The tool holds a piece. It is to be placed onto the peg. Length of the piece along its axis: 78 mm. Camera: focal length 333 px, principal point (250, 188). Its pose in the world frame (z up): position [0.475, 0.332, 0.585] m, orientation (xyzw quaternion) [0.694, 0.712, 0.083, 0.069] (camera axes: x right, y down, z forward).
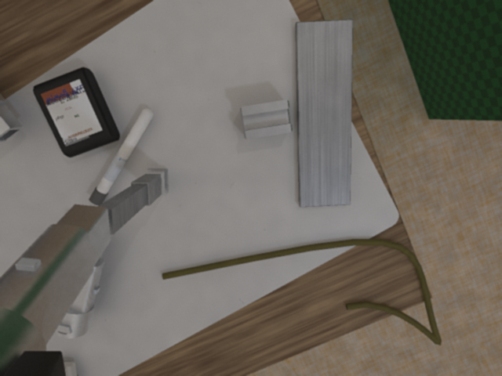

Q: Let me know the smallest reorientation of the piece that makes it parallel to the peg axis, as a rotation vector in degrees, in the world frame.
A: [-1, -16, 0]

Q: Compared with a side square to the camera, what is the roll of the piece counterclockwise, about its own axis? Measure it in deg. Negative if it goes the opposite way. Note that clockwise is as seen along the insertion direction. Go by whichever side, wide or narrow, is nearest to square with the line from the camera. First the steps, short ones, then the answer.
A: Across its leading end, its midline runs from (76, 221) to (109, 224)
Square to the camera, that would run from (78, 213) to (107, 231)
So it's rolled about 34° counterclockwise
Final answer: 34

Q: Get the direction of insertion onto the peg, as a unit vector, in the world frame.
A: [0.00, 0.00, -1.00]

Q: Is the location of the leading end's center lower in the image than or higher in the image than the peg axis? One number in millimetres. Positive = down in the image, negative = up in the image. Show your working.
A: Leading end at (93, 223), peg at (103, 222)
Gap along the axis ≈ 10.1 mm
Pushed straight on, it lands at (102, 216)
Its miss has a component of 6.0 px up in the image
Scale that way ≈ 2.09 px/mm
Offset = 6.0 / 2.09 = 2.9 mm
Final answer: -2.9

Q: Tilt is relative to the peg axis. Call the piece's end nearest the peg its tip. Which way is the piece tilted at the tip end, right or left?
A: Right

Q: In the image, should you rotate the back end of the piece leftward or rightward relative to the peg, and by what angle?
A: Rightward, 2°

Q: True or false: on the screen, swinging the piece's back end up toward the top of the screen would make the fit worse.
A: False

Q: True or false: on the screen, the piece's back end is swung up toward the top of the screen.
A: False

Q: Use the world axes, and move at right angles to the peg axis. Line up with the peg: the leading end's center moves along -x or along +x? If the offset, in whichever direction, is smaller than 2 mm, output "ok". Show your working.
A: Move right ≈ -0.1 mm, along [-0.03, 1.00, 0.00]
Move down in the image ≈ 2.9 mm, along [1.00, 0.03, 0.00]
x: -0.1 × -0.03 + 2.9 × 1.0 = 2.9 mm
Final answer: +x

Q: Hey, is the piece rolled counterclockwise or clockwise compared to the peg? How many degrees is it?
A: 6° clockwise

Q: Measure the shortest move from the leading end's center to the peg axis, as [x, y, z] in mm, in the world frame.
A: [2.9, -0.1, 0.0]
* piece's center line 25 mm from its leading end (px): (63, 261)
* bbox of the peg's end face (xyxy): [92, 209, 113, 234]
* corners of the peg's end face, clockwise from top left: (92, 209), (111, 209), (113, 234), (95, 234)
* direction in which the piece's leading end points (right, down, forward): [0.02, -0.47, 0.88]
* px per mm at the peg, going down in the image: 2.1
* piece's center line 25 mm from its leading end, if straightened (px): (61, 245)
